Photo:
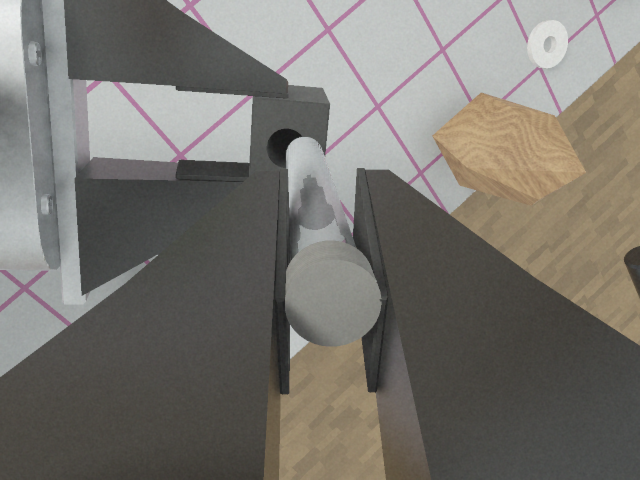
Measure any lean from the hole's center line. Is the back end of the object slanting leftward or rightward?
It slants rightward.
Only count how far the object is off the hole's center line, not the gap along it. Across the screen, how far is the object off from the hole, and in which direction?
4.5 mm to the right
